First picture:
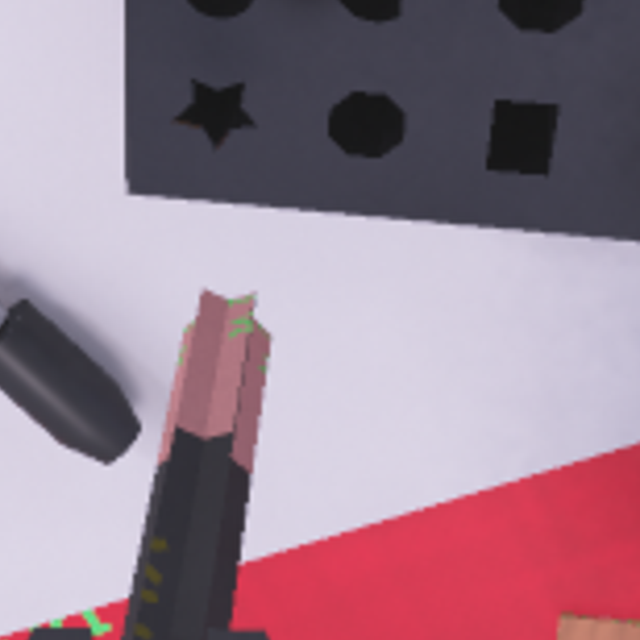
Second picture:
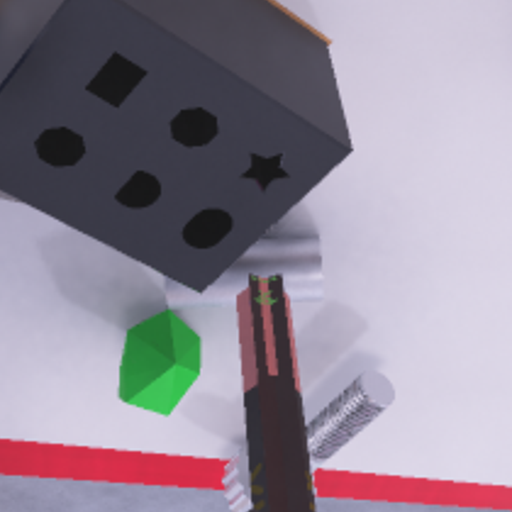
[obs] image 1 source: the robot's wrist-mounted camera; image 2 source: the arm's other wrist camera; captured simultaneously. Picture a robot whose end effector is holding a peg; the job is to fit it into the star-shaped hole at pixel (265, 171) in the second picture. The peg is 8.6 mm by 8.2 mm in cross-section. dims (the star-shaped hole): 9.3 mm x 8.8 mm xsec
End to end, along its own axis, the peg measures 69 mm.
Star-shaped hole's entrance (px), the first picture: (216, 112)
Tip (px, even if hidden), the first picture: (228, 317)
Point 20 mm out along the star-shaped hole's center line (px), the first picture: (189, 211)
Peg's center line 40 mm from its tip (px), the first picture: (176, 616)
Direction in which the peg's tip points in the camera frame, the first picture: [0.19, -0.58, 0.79]
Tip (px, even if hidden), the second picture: (263, 287)
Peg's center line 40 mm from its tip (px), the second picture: (284, 495)
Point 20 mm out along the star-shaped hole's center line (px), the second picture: (276, 244)
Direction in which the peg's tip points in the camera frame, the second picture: [-0.04, -0.71, 0.70]
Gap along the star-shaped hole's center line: 35.5 mm
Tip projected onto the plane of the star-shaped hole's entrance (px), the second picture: (244, 150)
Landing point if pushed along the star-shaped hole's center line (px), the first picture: (270, 127)
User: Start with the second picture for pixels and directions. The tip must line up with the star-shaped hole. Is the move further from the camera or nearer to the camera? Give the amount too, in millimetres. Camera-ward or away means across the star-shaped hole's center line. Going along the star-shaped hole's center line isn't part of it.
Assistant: Further, 5.5 mm
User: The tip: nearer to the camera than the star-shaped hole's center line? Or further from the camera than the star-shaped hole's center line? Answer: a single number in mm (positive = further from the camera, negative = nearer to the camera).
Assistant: -5.5
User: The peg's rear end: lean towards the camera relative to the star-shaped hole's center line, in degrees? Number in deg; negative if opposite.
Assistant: 1
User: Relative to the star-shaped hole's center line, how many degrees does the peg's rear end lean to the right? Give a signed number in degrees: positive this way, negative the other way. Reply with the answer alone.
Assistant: -1
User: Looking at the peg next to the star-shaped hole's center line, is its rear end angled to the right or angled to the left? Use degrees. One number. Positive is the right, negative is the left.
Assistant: -1
